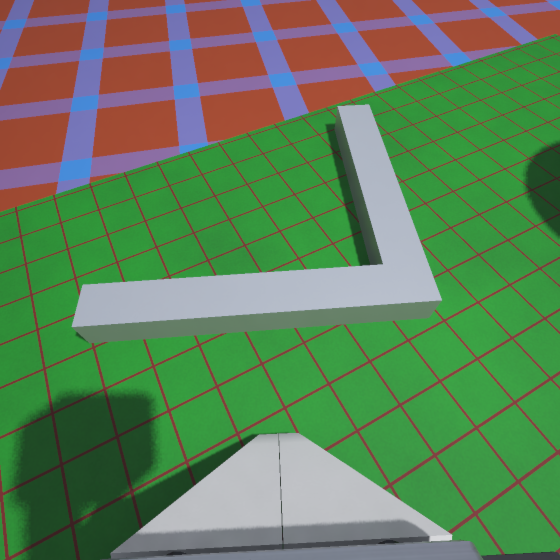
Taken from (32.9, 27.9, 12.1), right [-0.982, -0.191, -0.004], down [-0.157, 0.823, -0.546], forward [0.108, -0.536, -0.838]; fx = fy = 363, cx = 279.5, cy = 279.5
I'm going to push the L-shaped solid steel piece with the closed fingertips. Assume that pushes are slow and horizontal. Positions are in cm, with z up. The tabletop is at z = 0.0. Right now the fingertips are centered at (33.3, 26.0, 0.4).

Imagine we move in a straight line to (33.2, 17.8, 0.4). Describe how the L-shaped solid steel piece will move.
It slides along with almost no turn.
